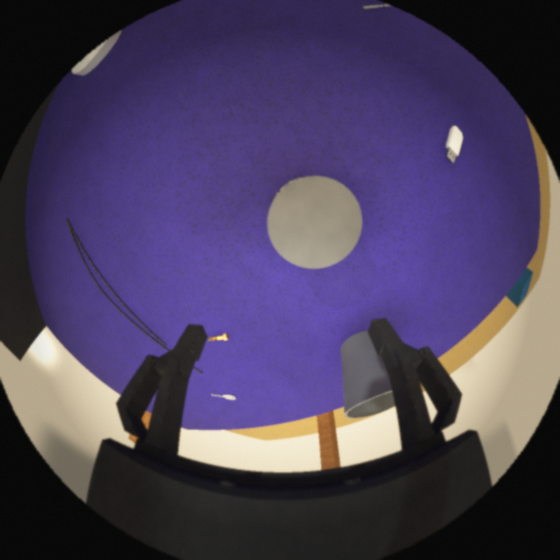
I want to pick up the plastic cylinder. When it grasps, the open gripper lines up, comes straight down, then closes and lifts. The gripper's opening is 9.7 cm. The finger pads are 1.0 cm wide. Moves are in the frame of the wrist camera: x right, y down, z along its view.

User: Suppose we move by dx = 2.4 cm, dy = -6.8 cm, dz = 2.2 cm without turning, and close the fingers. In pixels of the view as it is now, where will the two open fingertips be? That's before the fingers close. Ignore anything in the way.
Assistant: (251, 225) and (382, 225)

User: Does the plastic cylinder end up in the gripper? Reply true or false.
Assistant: true
